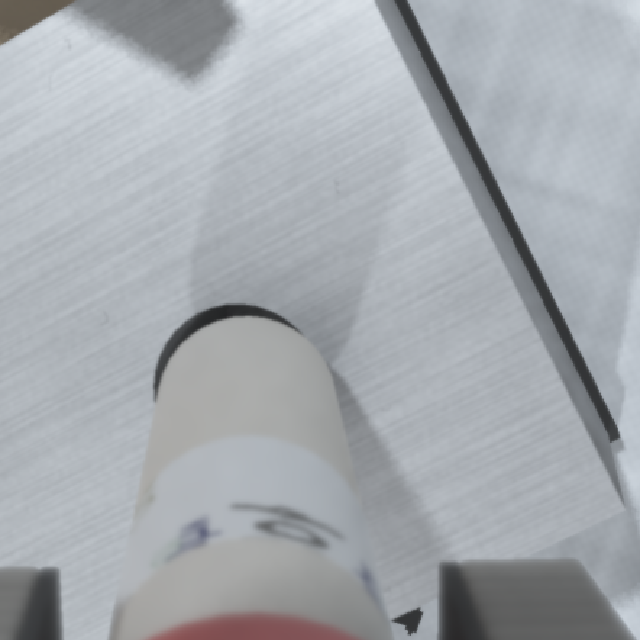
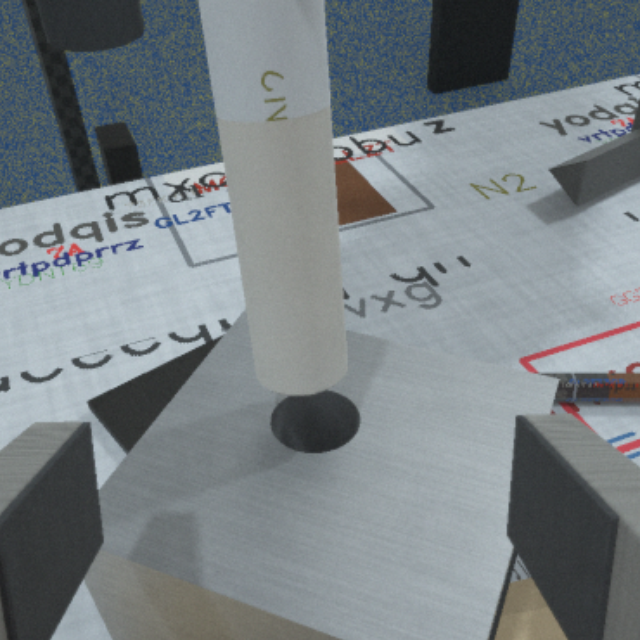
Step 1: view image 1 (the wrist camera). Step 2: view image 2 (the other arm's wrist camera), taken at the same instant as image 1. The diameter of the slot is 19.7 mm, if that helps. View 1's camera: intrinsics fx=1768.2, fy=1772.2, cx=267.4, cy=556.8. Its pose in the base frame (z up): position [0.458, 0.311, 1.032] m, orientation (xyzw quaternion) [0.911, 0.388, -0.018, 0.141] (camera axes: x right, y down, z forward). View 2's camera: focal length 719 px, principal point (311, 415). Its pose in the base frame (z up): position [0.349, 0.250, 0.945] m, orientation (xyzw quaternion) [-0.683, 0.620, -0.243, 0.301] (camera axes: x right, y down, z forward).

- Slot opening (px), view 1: (238, 390)
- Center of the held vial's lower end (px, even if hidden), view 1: (247, 403)
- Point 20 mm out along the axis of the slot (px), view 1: (207, 420)
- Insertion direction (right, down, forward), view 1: [0.14, -0.24, 0.96]
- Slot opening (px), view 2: (315, 419)
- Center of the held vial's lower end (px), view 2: (302, 373)
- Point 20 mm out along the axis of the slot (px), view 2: (311, 348)
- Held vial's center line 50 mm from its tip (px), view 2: (274, 119)
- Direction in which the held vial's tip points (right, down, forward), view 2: [0.09, 0.82, 0.57]
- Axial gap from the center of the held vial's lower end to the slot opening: 11.9 mm
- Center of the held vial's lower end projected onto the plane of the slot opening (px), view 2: (305, 414)
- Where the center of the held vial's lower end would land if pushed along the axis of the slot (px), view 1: (263, 386)
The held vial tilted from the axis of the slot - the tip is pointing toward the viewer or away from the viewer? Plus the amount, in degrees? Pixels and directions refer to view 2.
Toward, 10°
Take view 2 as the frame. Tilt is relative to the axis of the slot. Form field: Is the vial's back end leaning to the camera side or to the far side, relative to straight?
The back end leans 10° to the far side.
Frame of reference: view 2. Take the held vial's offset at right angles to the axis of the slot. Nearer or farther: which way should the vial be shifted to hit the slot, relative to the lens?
Nearer
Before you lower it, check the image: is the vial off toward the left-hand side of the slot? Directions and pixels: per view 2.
Yes
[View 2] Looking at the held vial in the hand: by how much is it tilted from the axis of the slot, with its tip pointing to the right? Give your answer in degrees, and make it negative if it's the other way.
+2
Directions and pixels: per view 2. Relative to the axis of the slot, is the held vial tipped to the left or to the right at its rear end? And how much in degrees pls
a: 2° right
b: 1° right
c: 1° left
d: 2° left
d
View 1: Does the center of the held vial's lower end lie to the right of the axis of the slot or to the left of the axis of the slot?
Right
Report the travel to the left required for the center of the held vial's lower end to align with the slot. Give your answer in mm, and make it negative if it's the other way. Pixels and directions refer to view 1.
+2.9
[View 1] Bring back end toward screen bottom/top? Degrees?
Toward screen top, 4°
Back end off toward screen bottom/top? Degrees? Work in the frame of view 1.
Toward screen bottom, 4°
